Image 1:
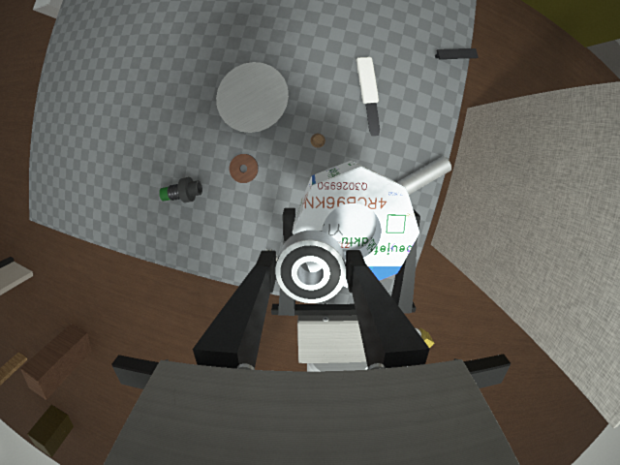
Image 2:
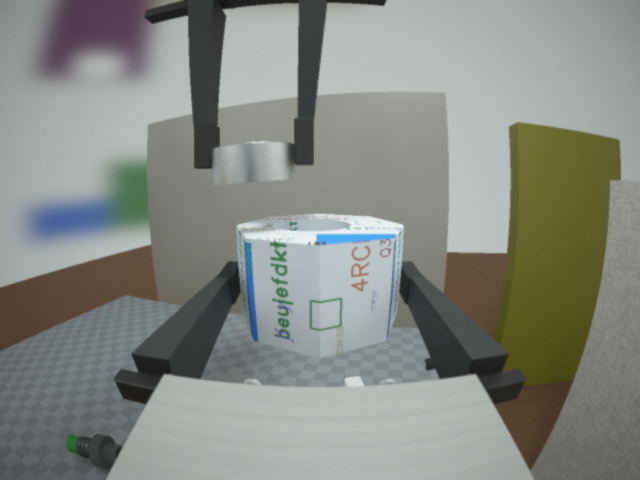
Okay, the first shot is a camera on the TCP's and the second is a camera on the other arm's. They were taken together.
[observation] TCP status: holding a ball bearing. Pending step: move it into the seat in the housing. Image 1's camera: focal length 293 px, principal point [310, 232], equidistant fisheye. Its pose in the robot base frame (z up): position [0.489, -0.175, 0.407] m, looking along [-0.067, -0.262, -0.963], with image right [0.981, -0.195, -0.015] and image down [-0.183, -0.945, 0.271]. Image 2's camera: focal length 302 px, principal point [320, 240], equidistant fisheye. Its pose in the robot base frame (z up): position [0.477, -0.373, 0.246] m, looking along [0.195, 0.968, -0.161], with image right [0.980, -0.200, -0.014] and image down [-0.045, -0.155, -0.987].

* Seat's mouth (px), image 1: [352, 233]
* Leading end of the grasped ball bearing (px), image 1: [311, 261]
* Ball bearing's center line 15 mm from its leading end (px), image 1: [310, 272]
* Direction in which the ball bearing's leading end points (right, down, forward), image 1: [0.05, -0.33, 0.94]
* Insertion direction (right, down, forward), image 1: [0.00, -0.32, 0.95]
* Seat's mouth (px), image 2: [311, 224]
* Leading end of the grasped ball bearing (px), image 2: [254, 181]
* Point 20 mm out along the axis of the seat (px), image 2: [311, 183]
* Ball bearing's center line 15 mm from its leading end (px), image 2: [252, 148]
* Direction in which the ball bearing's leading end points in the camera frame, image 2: [0.05, 0.97, 0.22]
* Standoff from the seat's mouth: 21.5 mm
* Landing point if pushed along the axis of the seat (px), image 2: [256, 228]
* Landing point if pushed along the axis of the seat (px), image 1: [311, 247]
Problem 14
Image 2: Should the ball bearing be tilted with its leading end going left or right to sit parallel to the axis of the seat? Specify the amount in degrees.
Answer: Left, 3°
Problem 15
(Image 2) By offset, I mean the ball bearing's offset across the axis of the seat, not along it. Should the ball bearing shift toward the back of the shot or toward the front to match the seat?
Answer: Toward the back
